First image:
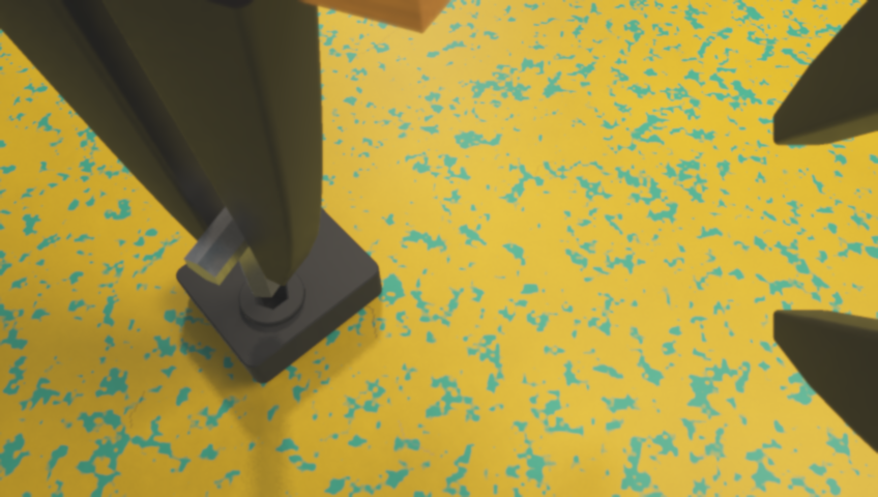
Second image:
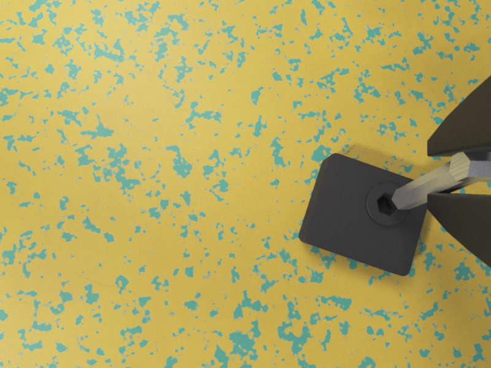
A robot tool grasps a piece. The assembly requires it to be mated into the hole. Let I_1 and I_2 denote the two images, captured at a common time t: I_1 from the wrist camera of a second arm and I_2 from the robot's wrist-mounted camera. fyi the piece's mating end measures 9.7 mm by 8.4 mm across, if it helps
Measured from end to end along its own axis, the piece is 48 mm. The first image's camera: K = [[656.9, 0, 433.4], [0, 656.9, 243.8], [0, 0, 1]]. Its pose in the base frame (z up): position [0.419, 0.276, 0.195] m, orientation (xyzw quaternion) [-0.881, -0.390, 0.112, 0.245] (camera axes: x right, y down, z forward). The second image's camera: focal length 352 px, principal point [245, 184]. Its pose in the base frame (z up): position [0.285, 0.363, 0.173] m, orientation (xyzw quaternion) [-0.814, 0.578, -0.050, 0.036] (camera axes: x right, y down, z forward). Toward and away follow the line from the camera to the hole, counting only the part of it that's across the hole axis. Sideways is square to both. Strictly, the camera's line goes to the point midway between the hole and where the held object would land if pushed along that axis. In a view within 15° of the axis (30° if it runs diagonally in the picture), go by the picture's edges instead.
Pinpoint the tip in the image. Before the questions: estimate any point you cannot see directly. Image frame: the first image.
[264, 283]
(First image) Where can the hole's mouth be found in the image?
[271, 293]
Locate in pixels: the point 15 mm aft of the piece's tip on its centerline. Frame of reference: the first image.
[257, 264]
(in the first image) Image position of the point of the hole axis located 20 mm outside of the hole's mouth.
[255, 261]
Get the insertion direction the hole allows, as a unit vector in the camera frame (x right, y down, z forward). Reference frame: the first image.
[0.01, 0.52, 0.86]
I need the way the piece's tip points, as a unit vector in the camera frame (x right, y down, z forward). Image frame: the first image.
[-0.12, 0.40, 0.91]
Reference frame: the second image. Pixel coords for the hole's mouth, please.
[388, 204]
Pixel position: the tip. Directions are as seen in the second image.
[401, 200]
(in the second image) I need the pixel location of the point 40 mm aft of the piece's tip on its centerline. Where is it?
[467, 169]
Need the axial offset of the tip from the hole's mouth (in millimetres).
9.7 mm
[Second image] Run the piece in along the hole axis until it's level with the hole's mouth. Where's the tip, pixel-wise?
[391, 201]
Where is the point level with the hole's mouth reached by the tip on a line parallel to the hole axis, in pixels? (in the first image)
[271, 298]
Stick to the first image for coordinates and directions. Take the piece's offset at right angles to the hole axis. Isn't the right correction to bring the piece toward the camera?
No
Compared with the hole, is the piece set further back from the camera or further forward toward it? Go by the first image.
Further forward
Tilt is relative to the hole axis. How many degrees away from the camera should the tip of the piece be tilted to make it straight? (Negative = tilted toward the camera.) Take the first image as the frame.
-10°
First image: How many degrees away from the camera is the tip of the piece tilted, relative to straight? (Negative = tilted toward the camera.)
10°
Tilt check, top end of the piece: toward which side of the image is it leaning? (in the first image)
Right
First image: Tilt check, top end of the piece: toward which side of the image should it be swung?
Left
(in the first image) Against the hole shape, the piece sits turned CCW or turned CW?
CCW
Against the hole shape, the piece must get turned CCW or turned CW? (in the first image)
CW
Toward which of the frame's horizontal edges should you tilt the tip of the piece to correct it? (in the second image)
Toward the top edge
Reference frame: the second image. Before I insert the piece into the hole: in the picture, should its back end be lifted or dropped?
Dropped
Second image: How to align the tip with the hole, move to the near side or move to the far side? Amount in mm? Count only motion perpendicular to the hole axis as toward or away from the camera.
Near side, 1.5 mm
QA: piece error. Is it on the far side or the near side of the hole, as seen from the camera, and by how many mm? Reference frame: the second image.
Far side, 1.5 mm
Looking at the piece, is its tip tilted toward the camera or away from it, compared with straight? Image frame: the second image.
toward
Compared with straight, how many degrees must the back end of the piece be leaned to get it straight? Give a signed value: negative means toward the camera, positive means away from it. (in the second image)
-5°
